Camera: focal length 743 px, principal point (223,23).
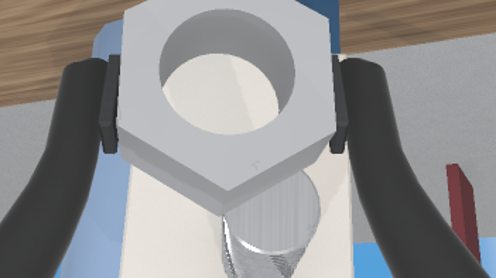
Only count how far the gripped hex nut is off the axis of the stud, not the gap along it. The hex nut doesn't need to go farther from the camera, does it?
No, it doesn't.

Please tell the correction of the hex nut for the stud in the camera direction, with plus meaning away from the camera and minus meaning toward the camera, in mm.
-8.8 mm

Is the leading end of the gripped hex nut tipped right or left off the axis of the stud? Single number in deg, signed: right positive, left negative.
-5

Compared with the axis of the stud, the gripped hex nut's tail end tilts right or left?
Right

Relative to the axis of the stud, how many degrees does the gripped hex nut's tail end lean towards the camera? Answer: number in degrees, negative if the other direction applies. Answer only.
0

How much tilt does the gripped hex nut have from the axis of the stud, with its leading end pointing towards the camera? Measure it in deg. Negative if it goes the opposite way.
0

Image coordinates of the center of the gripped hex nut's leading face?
(219,108)

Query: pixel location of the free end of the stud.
(271,204)

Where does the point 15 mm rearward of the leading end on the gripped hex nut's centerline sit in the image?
(226,74)

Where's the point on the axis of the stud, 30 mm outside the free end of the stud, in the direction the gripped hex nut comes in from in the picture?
(282,158)

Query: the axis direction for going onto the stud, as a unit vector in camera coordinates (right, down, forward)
[0.00, 0.46, 0.89]

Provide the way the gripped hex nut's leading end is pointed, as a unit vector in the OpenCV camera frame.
[-0.08, 0.45, 0.89]

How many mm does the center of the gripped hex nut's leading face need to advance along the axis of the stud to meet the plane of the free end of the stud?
Hard to tell when looking along the axis: about 22 to 38 mm. A look from the side would settle it.

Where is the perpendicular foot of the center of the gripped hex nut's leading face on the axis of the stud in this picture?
(280,165)

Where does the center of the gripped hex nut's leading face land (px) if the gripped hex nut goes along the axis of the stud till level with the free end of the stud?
(219,155)

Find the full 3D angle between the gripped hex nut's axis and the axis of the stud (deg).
5 degrees
